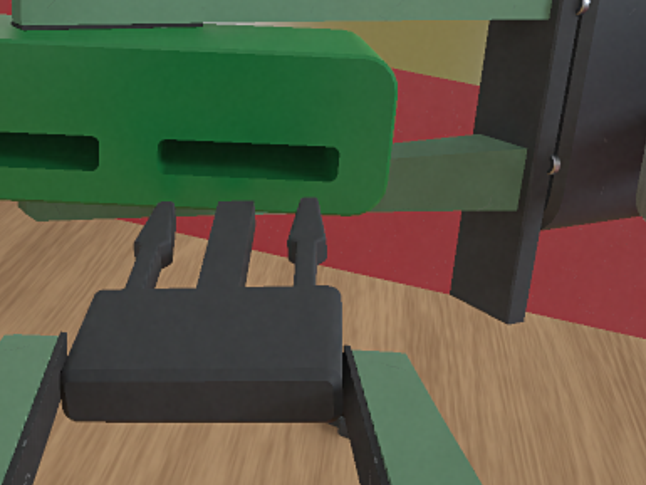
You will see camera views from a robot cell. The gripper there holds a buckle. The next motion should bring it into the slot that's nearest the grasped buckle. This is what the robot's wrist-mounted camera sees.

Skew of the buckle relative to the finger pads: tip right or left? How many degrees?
right, 5°

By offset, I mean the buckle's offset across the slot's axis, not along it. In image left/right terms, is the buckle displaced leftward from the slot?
Yes

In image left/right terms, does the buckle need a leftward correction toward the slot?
No

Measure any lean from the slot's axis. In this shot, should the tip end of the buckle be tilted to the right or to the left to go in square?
It should be tilted to the left.

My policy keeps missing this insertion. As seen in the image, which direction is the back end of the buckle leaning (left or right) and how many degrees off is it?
Left, 5 degrees

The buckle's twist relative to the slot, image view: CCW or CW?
CCW

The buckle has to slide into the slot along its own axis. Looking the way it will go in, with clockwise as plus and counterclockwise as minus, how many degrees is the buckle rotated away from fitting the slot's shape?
-7°

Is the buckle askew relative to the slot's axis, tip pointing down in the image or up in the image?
up

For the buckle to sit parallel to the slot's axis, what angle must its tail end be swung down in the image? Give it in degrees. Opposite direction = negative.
-7

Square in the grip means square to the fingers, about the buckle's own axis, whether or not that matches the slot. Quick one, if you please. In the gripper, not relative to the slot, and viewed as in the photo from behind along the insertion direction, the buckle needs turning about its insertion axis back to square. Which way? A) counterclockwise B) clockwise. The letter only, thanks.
B

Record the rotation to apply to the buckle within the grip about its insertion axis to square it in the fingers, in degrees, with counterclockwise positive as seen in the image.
-7°

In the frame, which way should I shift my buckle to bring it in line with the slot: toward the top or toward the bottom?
top

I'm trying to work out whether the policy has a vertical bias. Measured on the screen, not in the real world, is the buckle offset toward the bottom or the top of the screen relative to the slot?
Bottom

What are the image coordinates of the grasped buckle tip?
[237, 212]

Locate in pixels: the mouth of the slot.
[247, 160]

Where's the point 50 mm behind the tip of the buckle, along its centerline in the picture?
[197, 400]

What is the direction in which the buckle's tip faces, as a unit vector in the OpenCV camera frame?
[0.12, -0.49, 0.86]

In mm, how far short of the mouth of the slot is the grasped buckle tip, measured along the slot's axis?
Can't tell exactly when looking along the axis: probably 0 to 14 mm. A look from the side would settle it.

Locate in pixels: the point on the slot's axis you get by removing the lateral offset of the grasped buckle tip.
[249, 175]
